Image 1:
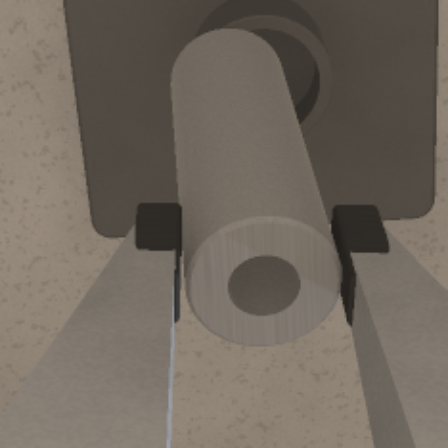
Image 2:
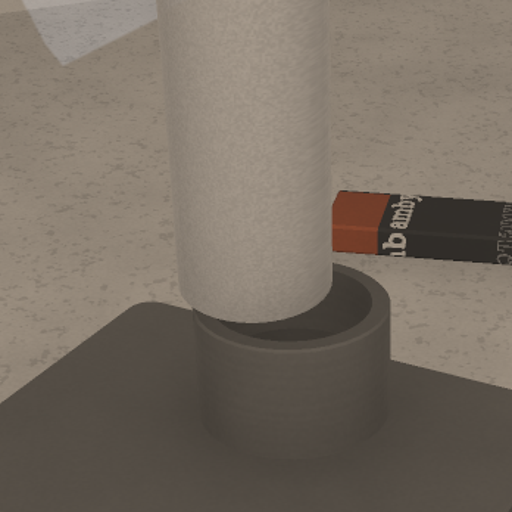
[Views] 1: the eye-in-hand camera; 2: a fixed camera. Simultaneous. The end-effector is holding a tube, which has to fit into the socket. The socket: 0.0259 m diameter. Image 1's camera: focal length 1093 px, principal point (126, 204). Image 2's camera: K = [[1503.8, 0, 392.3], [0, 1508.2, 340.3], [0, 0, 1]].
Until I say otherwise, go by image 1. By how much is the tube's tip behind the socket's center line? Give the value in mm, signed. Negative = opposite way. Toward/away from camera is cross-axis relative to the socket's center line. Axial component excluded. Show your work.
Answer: Image 1: leading end at (226, 81), socket at (261, 84)
Image 2: leading end at (255, 279), socket at (291, 301)
Let g be the gap along the axis, d the offset away from image 1's camera, and s the offset to the right in image 1
s ≈ -7.6 mm
In image 1 it looks -2.1 mm out along the axis: 0.33 g + 0.94 d + 0.04 s = -2.1
In image 2 it looks 3.7 mm out along the axis: 0.88 g - 0.42 d - 0.21 s = 3.7
Solving: g = 1.3 mm, d = -2.4 mm
So: -2.4

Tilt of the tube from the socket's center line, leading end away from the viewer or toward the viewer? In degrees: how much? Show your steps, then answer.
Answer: Leading end at (226, 81)
50 mm back along its center line: (246, 190)
If it were straight, that would be at (233, 171)
The difference has a component of 21.0 px away from the viewer
At about 4.99 px/mm, that's 21.0 / 4.99 = 4.2 mm
Its back end leans asin(4.2 / 50) = 5° that way, so its leading end points toward the viewer
So: toward, 5 degrees

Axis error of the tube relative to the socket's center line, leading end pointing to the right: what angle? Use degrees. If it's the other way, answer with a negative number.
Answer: -2

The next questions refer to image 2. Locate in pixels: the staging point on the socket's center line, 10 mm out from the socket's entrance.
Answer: (290, 245)

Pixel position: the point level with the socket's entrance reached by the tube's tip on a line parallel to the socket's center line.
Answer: (255, 287)

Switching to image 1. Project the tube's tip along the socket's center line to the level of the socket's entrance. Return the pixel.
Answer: (226, 79)
